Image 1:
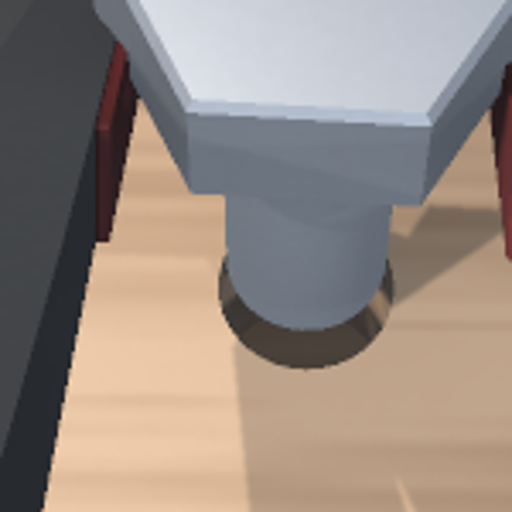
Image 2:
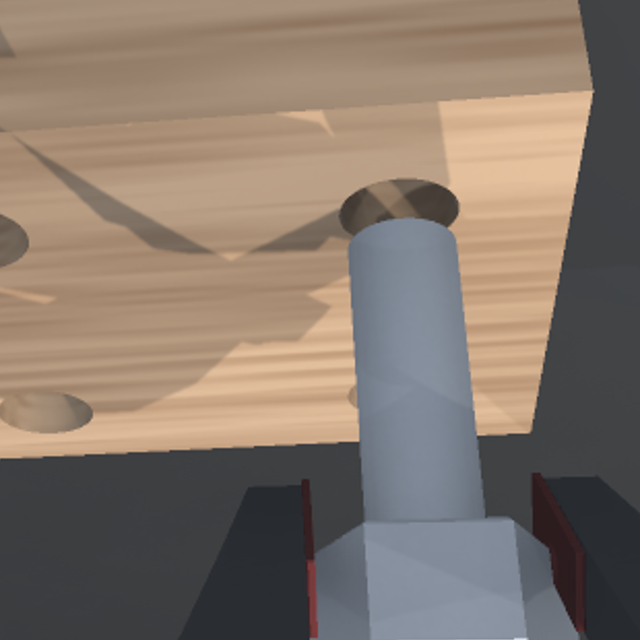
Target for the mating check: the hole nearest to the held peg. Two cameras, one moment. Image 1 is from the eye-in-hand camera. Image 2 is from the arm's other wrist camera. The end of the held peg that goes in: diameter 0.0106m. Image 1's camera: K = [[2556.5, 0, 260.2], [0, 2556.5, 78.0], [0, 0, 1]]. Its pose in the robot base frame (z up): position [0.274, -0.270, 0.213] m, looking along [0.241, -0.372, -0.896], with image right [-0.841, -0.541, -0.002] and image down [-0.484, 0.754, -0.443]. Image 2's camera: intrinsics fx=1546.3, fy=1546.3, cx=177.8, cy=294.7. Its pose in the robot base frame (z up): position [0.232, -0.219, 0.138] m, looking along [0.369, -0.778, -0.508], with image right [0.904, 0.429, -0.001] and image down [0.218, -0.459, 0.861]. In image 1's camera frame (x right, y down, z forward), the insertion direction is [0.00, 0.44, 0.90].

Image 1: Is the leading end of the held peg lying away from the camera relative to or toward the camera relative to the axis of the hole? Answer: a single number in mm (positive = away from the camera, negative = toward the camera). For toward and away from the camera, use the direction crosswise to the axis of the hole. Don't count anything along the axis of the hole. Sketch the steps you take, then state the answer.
Image 1: leading end at [306, 255], hole at [306, 286]
Image 2: leading end at [402, 247], hole at [399, 212]
Let g be the gap along the axis, d the offset away from image 1's camera, and s the offset to the right in image 1
s ≈ -0.1 mm
In image 1 it looks 2.1 mm out along the axis: 0.37 g + 0.93 d = 2.1
In image 2 it looks 3.4 mm out along the axis: 0.84 g + 0.55 d - 0.05 s = 3.4
Solving: g = 3.5 mm, d = 0.9 mm
Answer: 0.9
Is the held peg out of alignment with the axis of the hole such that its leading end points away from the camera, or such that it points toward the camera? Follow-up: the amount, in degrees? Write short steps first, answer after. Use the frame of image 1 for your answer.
If it were straight, the held peg would be seen about 22° from end-on
It's seen about 22° from end-on
Its back end leans 22 - 22 = 0°
Answer: 0°
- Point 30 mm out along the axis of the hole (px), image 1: [313, 89]
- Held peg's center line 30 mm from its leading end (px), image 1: [315, 48]
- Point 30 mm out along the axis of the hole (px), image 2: [423, 494]
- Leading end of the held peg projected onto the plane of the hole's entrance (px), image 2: [399, 217]
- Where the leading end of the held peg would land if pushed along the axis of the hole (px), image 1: [305, 275]
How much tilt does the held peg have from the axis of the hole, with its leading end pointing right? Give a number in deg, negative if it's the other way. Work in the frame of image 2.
0
